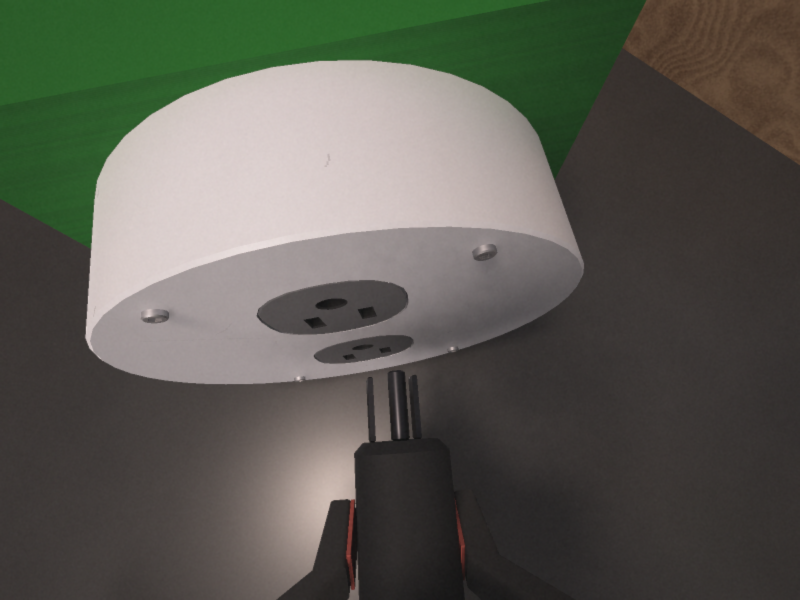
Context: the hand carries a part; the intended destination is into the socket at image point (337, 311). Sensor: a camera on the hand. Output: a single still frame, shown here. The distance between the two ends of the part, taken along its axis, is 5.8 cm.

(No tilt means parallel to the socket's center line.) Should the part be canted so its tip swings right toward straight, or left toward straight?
Left
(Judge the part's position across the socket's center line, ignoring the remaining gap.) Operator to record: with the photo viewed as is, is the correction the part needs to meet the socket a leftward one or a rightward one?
Leftward
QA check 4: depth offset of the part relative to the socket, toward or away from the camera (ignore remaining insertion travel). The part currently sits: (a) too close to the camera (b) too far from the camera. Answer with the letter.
b
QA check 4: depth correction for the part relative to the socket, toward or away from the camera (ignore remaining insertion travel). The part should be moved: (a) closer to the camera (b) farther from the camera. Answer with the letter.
a
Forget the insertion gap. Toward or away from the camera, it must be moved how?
Toward the camera
